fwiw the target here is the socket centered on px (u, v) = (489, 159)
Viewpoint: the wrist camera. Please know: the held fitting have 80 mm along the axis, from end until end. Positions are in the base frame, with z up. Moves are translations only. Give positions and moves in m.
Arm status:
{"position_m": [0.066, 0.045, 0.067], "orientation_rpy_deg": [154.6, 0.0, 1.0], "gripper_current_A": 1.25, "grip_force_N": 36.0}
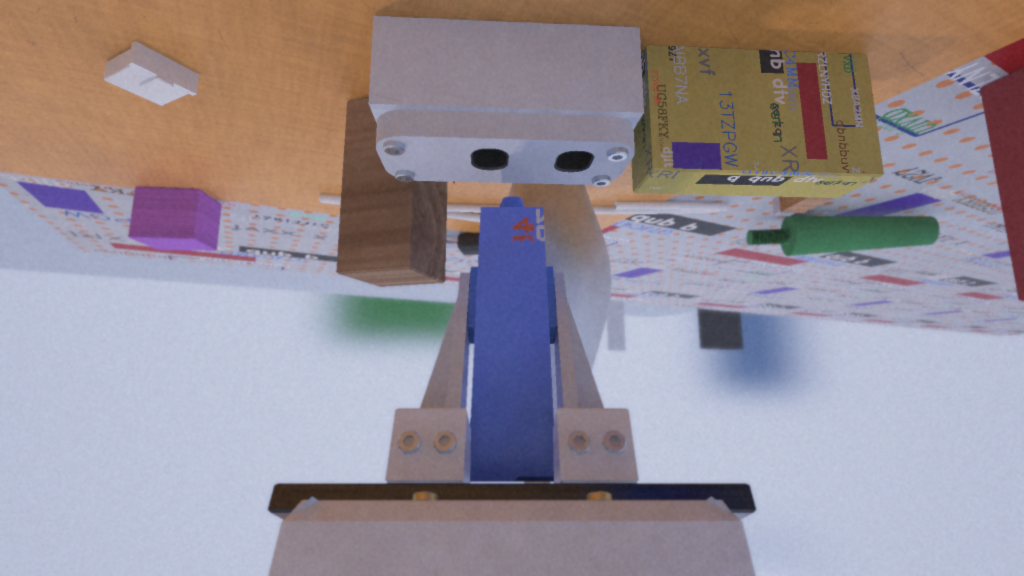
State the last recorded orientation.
[154.6, 0.0, 1.0]

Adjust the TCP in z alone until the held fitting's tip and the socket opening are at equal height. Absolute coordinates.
[0.066, 0.045, 0.059]
